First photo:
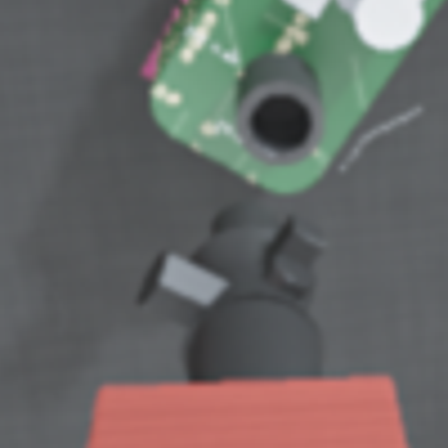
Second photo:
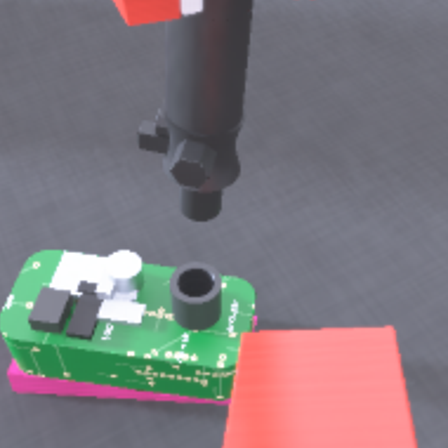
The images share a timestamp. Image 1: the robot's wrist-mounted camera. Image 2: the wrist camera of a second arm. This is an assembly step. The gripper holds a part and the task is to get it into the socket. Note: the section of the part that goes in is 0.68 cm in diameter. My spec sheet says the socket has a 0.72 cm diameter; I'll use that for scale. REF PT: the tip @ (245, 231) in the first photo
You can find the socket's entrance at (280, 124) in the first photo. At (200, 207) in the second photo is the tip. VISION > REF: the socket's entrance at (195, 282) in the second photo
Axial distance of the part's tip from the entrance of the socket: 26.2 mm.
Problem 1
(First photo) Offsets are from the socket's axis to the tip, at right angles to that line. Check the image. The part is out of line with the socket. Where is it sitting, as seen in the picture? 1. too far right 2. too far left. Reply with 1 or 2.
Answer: 2
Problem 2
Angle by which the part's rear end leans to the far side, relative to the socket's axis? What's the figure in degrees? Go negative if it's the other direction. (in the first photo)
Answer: 4
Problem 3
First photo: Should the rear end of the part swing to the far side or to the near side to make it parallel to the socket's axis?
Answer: Near side
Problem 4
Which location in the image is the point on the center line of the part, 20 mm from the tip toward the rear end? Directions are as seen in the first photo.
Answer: (254, 357)
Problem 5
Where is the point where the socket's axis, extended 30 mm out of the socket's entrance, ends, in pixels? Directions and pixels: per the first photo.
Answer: (291, 250)
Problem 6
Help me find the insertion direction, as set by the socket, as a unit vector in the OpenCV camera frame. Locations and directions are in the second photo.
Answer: [-0.16, 0.59, 0.79]
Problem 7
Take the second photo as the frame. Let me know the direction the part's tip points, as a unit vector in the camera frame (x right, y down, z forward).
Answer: [-0.21, 0.63, 0.75]
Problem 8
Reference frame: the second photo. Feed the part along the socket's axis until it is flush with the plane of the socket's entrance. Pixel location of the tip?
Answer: (203, 298)
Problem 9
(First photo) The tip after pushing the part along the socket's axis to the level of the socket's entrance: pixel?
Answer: (243, 124)
